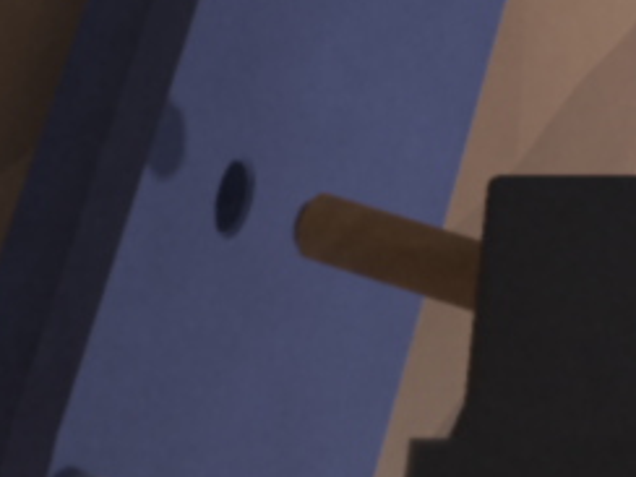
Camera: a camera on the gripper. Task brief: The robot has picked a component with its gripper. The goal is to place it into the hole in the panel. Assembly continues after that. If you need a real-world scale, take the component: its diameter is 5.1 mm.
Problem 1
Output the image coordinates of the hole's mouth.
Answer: (235, 197)

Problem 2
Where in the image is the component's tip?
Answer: (303, 221)

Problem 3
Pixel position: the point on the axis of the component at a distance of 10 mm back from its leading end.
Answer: (425, 259)

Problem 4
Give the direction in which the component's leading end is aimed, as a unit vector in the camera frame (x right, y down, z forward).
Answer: [-0.93, -0.25, 0.28]

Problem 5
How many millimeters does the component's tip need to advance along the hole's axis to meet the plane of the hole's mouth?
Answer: 6.8 mm

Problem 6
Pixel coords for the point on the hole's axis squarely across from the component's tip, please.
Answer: (317, 214)

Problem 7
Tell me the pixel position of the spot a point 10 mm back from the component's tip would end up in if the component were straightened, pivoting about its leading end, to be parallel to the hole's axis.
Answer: (428, 248)

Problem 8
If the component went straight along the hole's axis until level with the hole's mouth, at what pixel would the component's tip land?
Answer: (220, 204)

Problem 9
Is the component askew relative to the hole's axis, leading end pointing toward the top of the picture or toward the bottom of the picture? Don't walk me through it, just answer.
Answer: Up

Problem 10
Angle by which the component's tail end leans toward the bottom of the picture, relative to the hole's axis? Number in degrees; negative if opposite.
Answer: 5

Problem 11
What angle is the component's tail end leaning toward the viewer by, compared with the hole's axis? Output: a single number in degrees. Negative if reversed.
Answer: 0

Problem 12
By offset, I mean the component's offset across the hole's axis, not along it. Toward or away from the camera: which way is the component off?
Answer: Toward the camera

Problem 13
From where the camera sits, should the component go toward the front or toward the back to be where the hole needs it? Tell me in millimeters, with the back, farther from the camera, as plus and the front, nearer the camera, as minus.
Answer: +2.2 mm
